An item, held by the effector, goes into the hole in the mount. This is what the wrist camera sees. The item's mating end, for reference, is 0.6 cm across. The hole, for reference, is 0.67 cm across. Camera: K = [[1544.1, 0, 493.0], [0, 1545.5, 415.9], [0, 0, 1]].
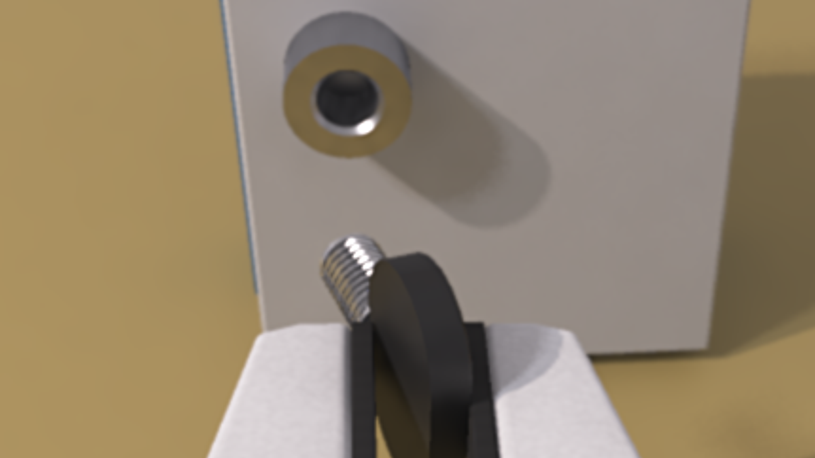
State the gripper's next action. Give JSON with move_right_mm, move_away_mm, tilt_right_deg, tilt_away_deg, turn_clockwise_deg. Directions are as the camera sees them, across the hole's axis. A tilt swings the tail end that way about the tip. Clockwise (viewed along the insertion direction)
{"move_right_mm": -0.1, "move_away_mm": 2.5, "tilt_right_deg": -19, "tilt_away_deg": 1, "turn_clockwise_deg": 0}
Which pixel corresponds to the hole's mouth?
[347, 103]
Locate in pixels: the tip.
[349, 260]
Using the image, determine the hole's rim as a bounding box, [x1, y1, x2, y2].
[315, 74, 378, 130]
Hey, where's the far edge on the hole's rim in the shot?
[347, 130]
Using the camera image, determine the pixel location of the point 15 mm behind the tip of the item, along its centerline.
[409, 358]
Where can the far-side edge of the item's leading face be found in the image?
[349, 286]
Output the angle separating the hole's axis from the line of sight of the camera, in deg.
30
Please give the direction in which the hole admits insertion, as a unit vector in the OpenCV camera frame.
[-0.07, -0.66, 0.75]
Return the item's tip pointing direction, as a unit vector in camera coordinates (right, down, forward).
[-0.40, -0.61, 0.68]
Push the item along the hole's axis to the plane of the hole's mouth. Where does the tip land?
[348, 82]
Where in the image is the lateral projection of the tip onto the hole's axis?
[348, 282]
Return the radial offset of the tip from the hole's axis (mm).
2.5
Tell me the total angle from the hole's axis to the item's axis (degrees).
19
